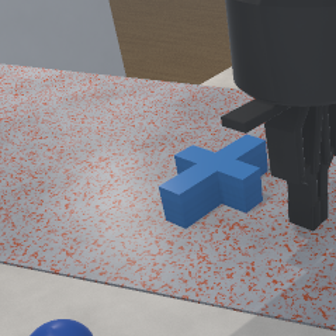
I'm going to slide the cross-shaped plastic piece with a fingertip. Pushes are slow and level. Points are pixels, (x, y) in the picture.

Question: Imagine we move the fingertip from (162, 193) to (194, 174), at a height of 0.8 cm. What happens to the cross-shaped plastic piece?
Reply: It slides, and turns clockwise by about 25° (seen from above).
